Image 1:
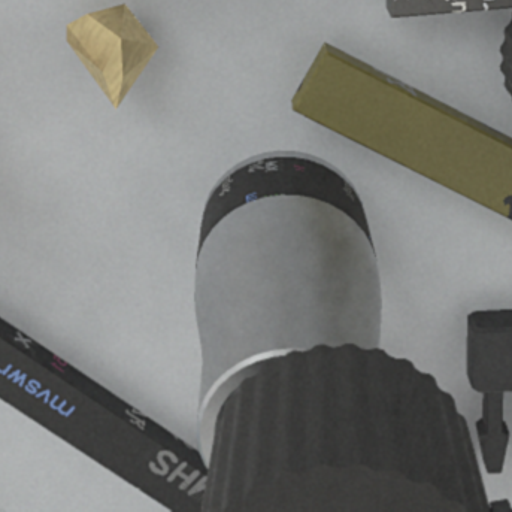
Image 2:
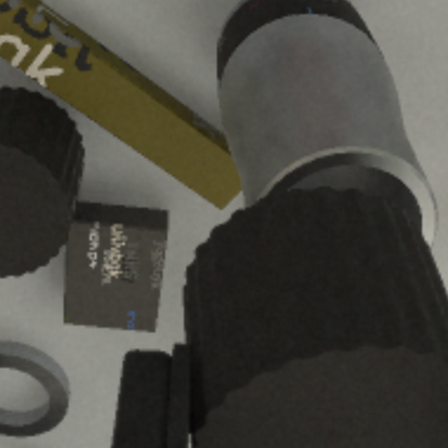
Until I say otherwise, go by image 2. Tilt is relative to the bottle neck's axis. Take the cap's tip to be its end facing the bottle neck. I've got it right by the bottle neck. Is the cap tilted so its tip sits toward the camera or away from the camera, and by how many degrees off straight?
Tip toward the camera, 5°

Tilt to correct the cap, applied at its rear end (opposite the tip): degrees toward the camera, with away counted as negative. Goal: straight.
5°

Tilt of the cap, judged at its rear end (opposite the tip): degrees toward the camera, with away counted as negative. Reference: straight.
-5°

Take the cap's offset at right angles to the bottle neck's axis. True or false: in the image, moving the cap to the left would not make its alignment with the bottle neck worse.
False

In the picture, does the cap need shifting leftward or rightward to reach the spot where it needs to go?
It needs shifting rightward.

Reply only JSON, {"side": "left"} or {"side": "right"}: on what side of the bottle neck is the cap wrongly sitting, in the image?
{"side": "left"}
